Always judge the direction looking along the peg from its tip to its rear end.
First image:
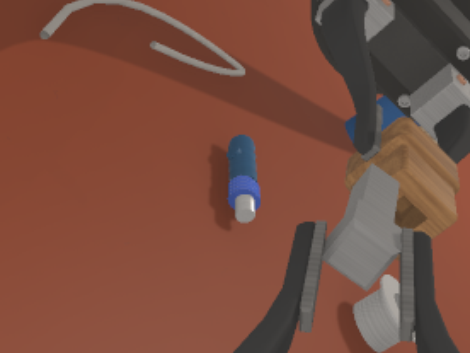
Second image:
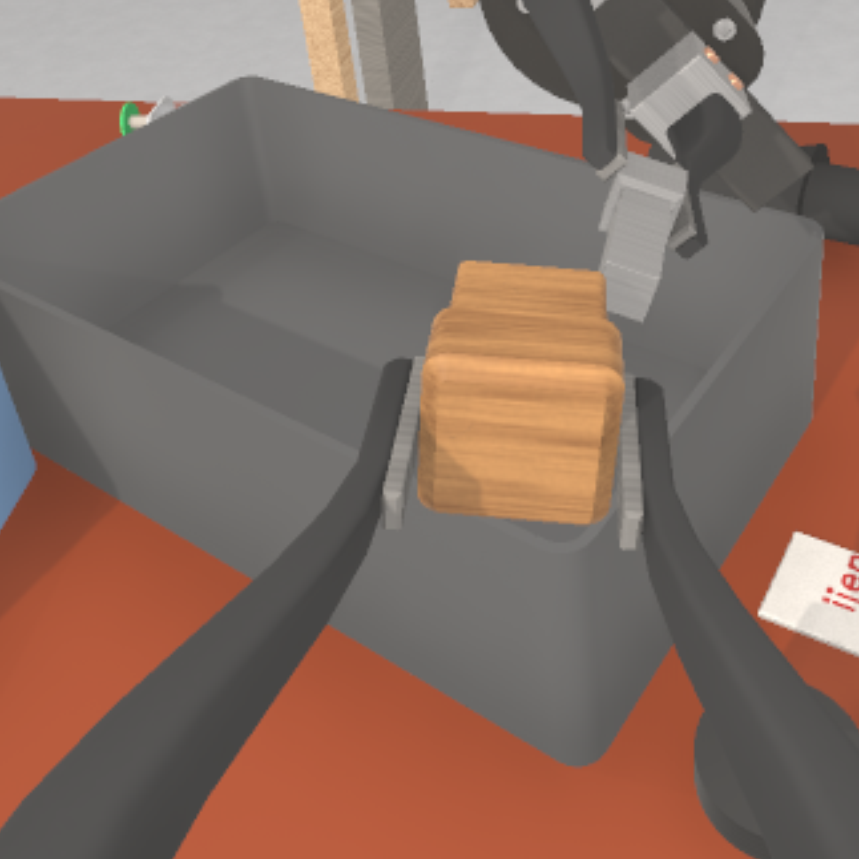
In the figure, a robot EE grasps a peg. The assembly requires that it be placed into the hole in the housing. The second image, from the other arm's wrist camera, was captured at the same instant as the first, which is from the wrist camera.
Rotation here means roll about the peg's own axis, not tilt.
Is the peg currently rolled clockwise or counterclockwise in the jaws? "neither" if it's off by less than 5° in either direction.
counterclockwise
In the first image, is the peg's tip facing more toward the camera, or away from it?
away
